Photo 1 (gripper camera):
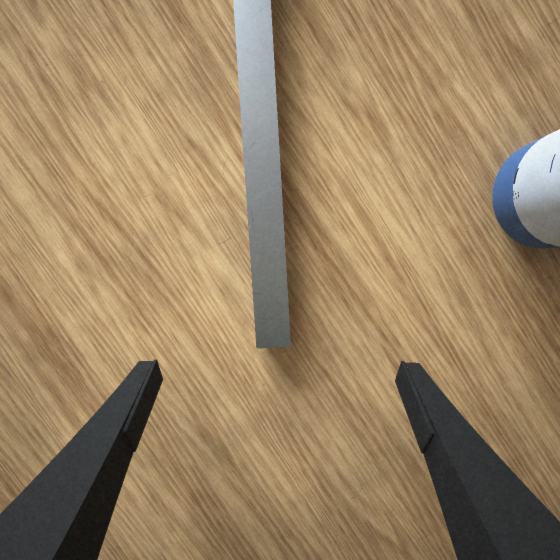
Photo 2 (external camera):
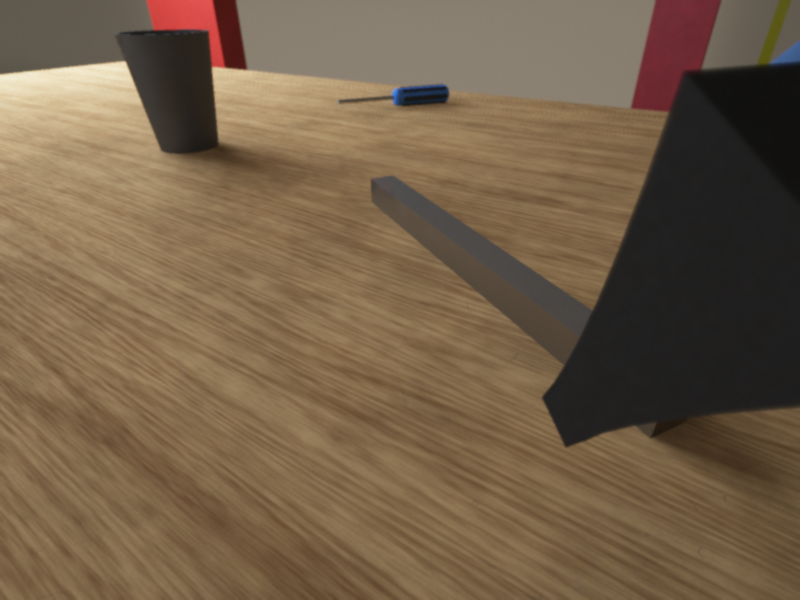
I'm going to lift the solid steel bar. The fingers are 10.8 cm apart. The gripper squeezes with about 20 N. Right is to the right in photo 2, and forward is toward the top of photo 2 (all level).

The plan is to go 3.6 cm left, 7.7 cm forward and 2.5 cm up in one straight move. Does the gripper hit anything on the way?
No.
